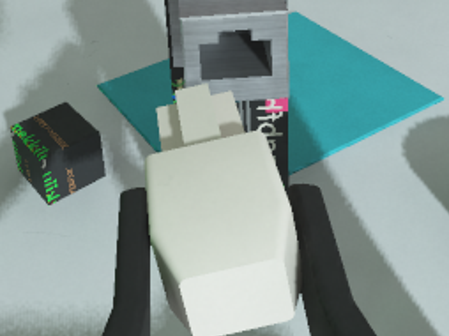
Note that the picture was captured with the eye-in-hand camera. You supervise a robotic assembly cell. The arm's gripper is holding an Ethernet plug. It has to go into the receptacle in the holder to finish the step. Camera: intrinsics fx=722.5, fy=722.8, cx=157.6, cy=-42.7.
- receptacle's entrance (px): (235, 60)
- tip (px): (198, 116)
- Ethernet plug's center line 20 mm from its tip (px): (217, 204)
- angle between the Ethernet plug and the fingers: 5°
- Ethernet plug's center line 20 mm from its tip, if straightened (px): (206, 212)
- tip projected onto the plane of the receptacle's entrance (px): (193, 62)

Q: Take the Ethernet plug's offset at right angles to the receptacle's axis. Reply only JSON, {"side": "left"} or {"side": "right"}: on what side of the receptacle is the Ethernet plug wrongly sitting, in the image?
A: {"side": "left"}

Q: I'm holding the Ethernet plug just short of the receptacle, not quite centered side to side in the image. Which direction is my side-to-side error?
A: Leftward.

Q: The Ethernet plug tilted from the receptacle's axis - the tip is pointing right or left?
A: left

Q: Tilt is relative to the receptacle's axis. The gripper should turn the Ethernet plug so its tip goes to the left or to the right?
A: So the tip goes to the right.

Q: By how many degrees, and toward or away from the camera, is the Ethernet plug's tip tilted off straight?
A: 3 degrees, away from the camera.

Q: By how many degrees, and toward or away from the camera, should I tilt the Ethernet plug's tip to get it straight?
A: 3 degrees, toward the camera.

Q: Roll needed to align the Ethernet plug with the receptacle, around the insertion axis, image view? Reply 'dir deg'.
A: cw 8
